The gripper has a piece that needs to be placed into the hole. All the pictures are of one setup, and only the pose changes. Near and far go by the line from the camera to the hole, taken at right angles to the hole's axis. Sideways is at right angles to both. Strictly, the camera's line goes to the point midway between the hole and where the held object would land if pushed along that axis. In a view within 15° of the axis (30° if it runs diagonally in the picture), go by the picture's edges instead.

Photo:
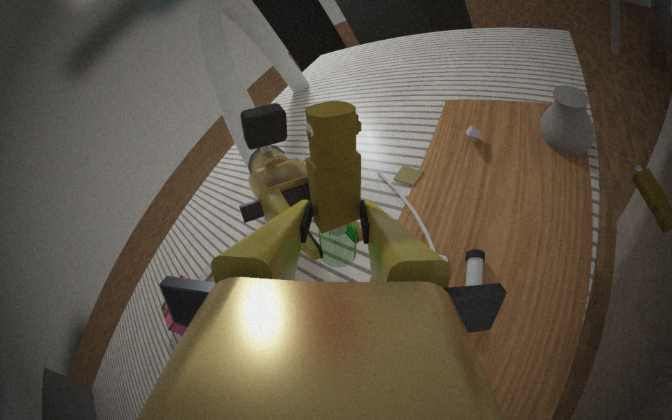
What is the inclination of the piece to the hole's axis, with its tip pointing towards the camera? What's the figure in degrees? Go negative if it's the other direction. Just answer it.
-1
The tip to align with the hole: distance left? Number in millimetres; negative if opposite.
0
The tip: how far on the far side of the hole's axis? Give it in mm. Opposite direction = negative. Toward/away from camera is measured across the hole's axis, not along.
-4
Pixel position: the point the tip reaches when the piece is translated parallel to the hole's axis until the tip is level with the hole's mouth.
x=337, y=234
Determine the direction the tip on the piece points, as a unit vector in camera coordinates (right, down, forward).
[0.04, 0.75, 0.66]

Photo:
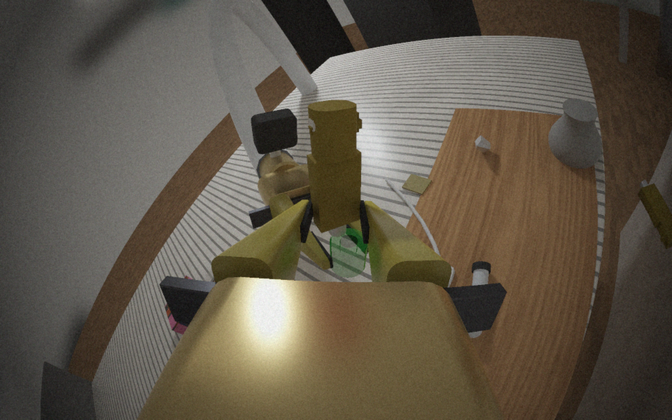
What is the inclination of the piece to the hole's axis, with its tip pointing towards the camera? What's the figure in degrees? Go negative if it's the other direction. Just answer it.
3
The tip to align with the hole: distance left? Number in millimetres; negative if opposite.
-8
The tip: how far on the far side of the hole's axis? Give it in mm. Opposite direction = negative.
-1
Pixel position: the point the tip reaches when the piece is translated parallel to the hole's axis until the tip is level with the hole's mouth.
x=337, y=242
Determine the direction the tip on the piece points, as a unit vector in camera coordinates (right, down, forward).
[0.03, 0.80, 0.60]

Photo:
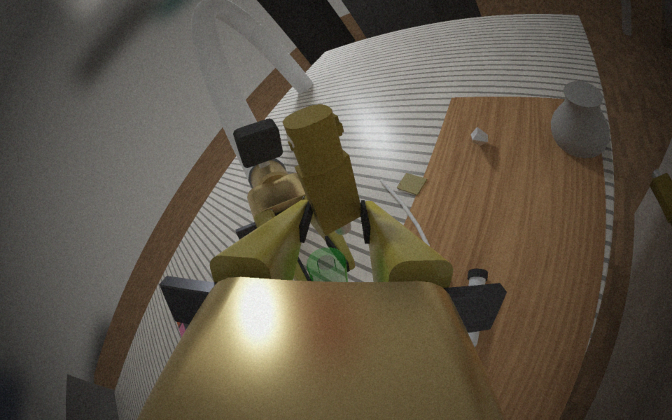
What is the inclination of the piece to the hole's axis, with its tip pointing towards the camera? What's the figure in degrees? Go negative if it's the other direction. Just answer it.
-2
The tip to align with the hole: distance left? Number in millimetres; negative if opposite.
14
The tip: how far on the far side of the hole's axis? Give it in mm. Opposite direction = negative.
13
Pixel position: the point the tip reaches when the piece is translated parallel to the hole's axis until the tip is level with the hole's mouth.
x=344, y=243
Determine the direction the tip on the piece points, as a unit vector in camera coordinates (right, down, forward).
[0.21, 0.68, 0.70]

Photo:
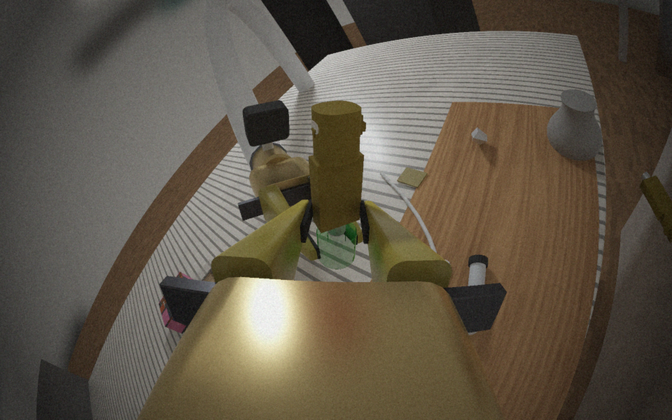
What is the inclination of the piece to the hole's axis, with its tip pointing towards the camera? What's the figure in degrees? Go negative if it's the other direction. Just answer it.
0
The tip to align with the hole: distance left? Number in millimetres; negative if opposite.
0
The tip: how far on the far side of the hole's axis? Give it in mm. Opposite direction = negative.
0
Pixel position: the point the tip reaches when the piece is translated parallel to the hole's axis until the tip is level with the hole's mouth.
x=336, y=230
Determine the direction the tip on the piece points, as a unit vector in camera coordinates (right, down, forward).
[0.00, 0.76, 0.65]

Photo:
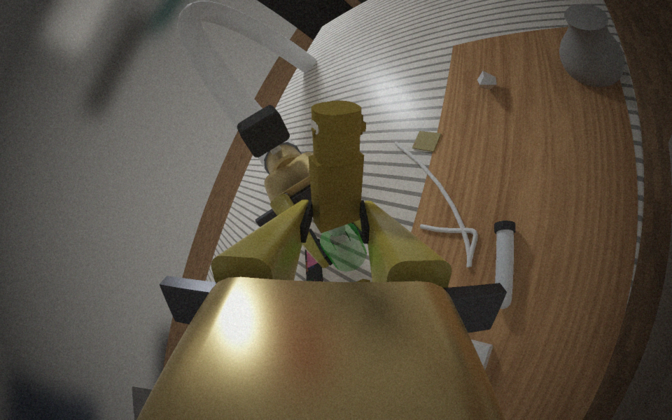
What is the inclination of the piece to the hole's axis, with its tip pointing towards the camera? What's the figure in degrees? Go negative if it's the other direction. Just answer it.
1
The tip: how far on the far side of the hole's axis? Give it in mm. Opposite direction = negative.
2
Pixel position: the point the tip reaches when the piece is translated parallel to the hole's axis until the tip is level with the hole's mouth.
x=338, y=233
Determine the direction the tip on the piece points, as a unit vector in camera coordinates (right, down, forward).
[0.00, 0.76, 0.65]

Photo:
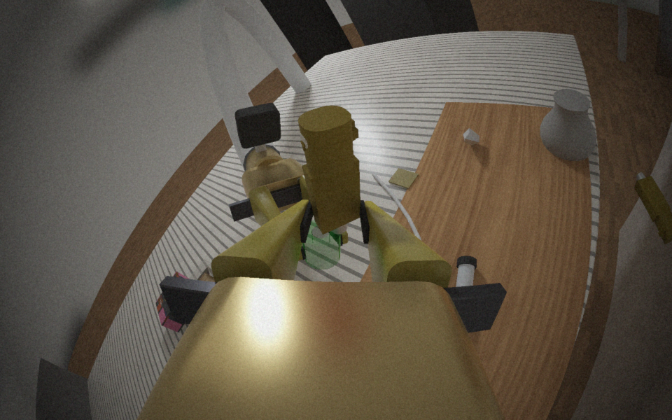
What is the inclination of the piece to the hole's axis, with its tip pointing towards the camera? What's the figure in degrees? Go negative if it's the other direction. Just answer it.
-9
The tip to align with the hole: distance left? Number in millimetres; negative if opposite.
12
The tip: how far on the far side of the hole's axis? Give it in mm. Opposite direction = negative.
0
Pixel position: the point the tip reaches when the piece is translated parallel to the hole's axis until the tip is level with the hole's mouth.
x=338, y=230
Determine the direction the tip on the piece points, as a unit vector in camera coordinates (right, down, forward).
[0.08, 0.64, 0.76]

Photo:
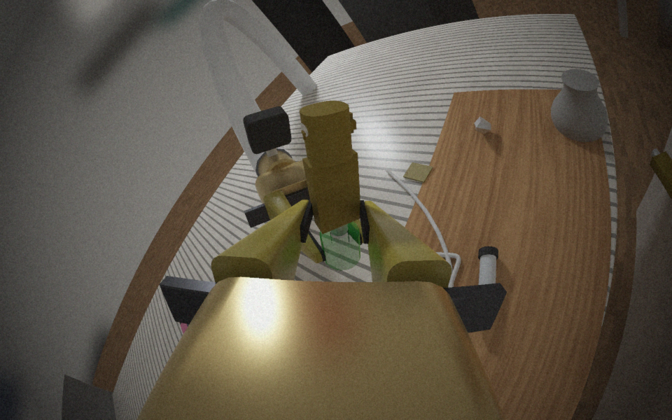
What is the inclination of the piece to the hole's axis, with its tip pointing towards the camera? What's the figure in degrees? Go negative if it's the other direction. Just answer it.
0
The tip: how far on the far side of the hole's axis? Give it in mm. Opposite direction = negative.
0
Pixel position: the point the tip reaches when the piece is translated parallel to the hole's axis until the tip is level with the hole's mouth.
x=339, y=231
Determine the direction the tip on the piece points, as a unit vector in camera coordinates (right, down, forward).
[0.09, 0.76, 0.65]

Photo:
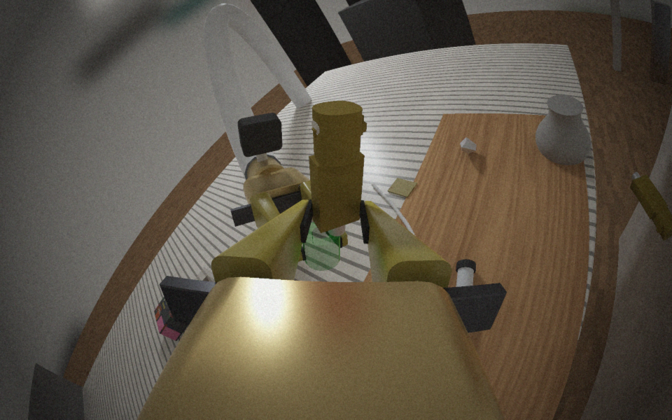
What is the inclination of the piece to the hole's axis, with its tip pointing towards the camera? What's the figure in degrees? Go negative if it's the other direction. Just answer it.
-4
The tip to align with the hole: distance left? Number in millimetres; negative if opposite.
10
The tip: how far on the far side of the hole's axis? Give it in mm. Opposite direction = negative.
-4
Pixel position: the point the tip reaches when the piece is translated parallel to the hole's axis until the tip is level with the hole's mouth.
x=336, y=236
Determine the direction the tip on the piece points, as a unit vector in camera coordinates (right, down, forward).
[-0.01, 0.76, 0.65]
